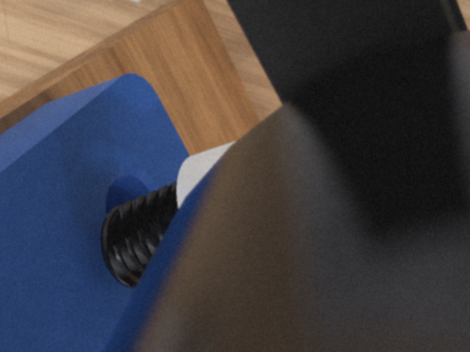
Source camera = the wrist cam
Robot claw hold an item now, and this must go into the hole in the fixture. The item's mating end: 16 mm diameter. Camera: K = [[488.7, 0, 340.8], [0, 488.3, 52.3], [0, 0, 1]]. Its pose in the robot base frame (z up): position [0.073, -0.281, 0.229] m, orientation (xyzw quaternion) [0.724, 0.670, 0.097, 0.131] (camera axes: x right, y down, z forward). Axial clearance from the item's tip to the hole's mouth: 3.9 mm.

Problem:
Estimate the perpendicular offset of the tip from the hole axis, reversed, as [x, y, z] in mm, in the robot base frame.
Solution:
[0.4, 0.1, -12.1]

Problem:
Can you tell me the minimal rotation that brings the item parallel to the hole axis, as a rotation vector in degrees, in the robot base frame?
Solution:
[2, 1, -4]

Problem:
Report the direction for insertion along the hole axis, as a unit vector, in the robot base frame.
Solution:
[0.28, -0.96, 0.00]

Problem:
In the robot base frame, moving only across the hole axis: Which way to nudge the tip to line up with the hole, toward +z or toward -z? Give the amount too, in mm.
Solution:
12 mm -z

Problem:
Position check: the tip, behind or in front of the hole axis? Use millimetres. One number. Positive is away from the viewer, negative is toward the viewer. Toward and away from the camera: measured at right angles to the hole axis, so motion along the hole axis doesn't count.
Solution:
-11

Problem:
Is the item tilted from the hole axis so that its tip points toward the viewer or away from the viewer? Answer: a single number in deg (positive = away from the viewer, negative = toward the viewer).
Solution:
0

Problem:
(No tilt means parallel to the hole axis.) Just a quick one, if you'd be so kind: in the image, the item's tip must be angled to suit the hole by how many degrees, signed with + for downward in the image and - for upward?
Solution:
-4°

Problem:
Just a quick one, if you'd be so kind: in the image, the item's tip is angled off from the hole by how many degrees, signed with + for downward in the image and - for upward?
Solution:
+4°

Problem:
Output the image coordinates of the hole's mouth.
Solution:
[138, 212]

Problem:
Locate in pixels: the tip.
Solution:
[128, 245]

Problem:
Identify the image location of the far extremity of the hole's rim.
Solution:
[161, 206]

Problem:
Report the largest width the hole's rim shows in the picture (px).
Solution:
83

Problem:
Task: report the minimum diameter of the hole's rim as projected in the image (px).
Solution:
51

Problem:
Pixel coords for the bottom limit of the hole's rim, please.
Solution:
[147, 254]

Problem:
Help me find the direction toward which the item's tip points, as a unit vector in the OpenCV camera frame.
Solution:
[-0.91, 0.40, 0.13]

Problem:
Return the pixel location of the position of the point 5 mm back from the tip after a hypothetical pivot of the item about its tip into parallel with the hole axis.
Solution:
[151, 238]

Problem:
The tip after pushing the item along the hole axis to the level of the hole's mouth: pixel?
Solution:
[110, 251]

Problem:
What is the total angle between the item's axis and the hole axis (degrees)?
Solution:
4
